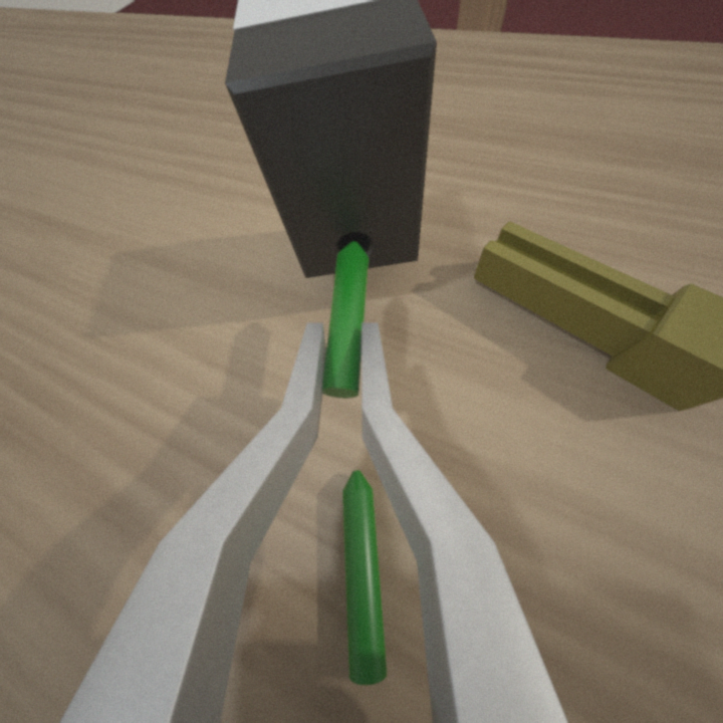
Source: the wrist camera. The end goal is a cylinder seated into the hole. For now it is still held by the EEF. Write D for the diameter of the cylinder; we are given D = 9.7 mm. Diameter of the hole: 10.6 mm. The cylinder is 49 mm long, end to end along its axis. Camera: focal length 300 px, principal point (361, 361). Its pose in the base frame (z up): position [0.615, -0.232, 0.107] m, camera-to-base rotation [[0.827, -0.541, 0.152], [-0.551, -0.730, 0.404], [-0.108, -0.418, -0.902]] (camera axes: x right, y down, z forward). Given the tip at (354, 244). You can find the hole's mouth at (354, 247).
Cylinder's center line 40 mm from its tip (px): (343, 360)
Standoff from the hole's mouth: 2.4 mm
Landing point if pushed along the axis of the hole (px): (353, 239)
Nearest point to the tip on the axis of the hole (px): (355, 253)
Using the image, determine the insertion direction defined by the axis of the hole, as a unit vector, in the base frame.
[0.47, 0.88, 0.00]
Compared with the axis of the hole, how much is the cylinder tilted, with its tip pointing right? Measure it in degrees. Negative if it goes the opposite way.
10
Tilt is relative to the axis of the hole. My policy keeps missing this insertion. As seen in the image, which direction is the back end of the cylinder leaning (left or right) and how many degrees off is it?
Left, 10 degrees
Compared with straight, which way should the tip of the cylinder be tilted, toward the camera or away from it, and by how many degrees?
Away from the camera, 3°
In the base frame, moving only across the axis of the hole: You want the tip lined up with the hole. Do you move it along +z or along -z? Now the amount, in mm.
-z, 3.6 mm
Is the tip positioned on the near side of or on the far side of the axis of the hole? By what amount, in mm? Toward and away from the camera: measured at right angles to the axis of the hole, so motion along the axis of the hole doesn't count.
Near side, 3.6 mm
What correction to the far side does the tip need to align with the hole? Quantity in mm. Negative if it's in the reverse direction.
3.6
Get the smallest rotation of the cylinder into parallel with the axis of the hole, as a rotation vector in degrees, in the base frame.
[-2, 1, 10]
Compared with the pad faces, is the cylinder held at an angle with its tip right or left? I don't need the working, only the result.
Right
